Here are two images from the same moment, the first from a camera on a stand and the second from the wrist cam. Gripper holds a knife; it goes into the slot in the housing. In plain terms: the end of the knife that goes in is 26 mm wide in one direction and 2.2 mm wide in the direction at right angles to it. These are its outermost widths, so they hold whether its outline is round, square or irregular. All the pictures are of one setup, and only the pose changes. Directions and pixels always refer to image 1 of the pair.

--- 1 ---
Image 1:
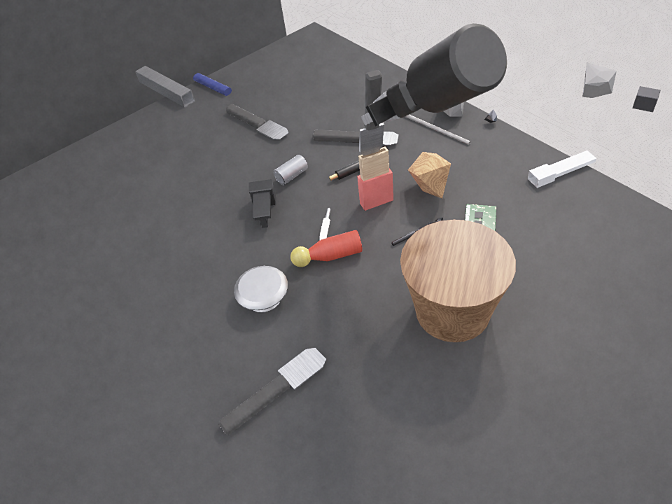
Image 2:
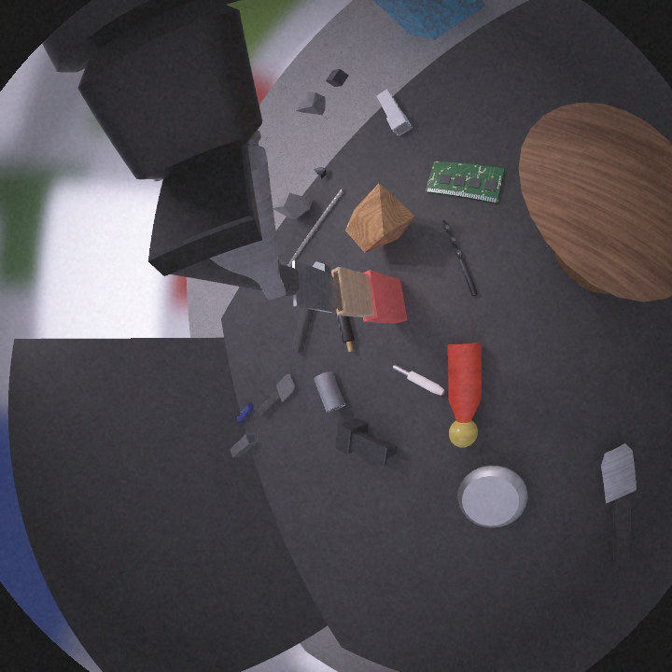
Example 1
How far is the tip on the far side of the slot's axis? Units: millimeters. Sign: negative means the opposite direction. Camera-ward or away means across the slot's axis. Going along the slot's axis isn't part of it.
-0.8

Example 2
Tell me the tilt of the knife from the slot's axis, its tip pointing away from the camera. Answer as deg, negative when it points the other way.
+10.2

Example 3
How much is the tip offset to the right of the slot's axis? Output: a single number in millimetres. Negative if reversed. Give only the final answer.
-2.8

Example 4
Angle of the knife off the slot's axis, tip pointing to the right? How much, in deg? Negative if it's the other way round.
-4.0
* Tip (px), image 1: (370, 153)

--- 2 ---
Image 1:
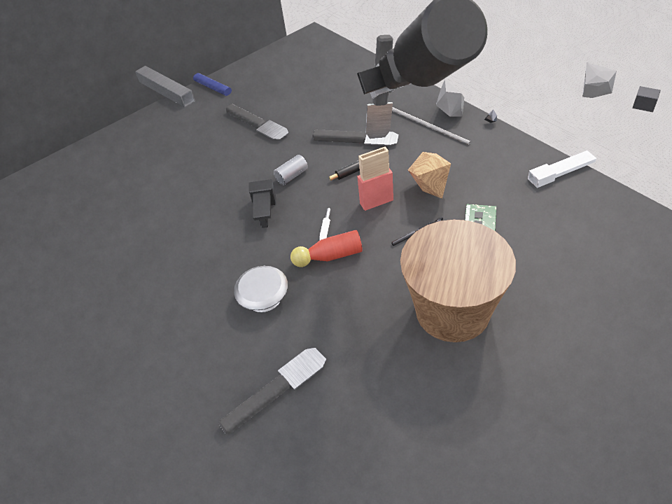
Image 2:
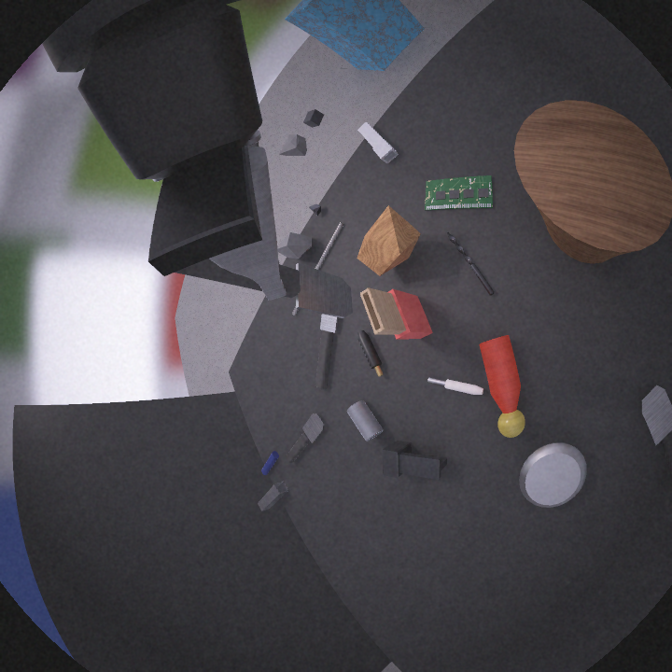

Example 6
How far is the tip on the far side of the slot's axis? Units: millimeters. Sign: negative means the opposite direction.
+1.1

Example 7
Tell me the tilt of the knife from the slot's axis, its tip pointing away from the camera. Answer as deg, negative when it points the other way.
-3.0

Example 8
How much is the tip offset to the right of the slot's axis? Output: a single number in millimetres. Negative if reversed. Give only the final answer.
+5.1

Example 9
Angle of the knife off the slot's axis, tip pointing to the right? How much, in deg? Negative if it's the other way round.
-6.5
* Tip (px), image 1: (377, 137)

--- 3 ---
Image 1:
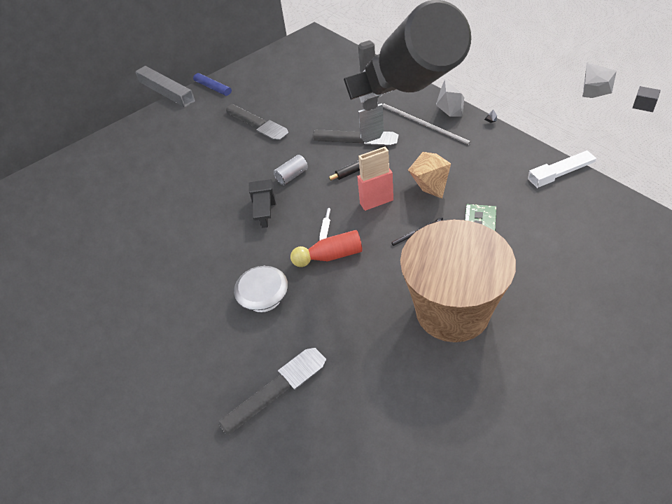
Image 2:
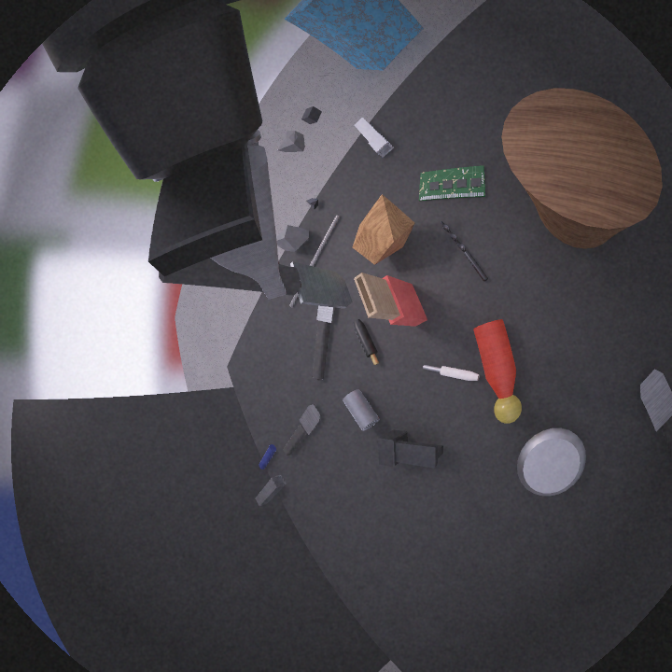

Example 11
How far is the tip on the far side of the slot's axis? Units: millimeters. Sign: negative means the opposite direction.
0.0

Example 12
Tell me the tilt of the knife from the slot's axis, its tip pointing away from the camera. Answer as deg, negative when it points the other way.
0.0

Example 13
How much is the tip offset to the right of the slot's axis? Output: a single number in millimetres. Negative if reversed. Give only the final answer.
0.0

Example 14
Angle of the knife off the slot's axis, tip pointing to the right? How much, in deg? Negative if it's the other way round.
0.0
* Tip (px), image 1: (372, 140)
